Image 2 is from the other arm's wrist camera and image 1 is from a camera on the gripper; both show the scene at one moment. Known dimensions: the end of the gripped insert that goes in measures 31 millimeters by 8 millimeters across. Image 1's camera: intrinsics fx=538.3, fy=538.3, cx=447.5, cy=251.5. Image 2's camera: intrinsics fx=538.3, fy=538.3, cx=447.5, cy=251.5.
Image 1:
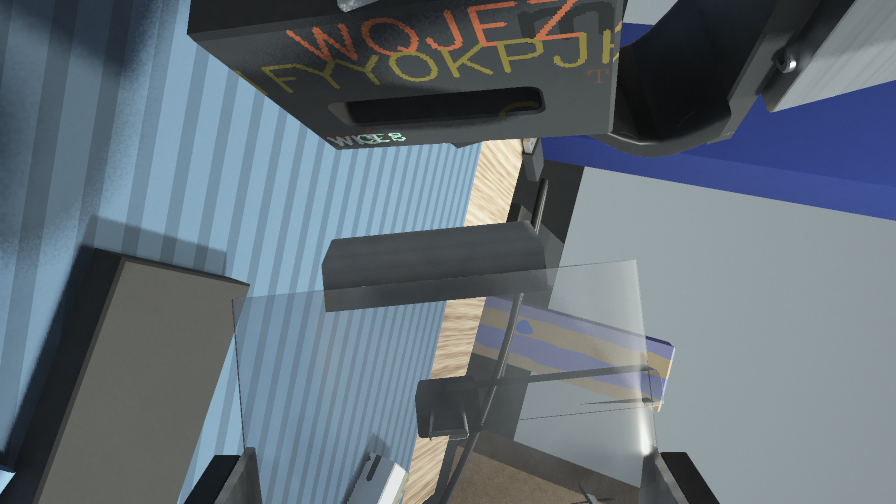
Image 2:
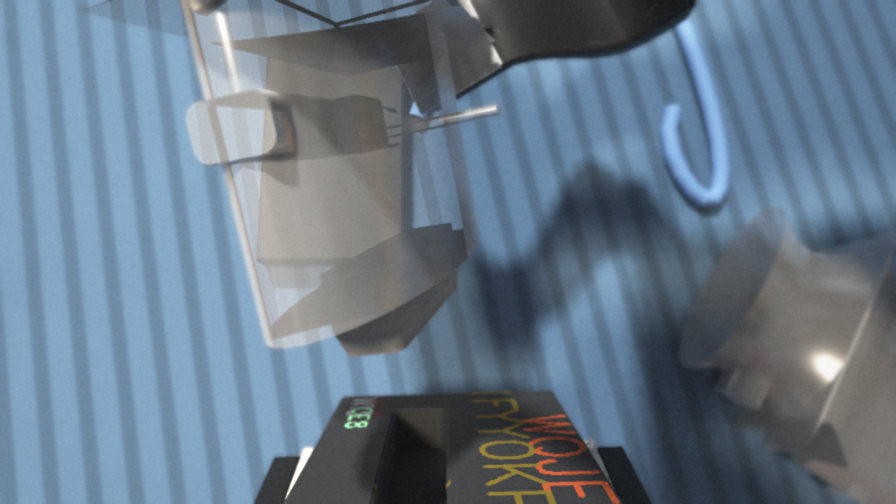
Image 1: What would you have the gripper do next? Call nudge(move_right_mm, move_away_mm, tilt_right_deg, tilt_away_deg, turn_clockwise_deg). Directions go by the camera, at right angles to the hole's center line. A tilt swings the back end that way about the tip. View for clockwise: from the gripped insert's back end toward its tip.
nudge(-0.2, 0.0, -8, -7, -16)
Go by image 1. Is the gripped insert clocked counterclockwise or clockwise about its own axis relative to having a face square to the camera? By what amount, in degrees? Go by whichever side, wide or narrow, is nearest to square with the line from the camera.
counterclockwise, 0.7 degrees
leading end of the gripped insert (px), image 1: [430, 231]
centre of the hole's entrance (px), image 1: [435, 108]
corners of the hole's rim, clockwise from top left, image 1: [326, 105], [538, 86], [543, 112], [350, 126]
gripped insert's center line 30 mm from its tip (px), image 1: [451, 442]
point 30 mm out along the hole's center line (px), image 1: [426, 310]
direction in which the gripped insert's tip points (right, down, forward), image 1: [-0.10, -0.99, 0.04]
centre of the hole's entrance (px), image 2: [415, 449]
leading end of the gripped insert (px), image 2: [411, 315]
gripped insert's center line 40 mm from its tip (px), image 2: [349, 6]
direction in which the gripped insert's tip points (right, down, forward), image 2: [0.18, 0.97, 0.17]
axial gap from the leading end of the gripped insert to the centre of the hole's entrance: 19 mm
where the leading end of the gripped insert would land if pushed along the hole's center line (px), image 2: [415, 450]
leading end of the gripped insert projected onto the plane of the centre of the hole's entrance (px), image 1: [436, 108]
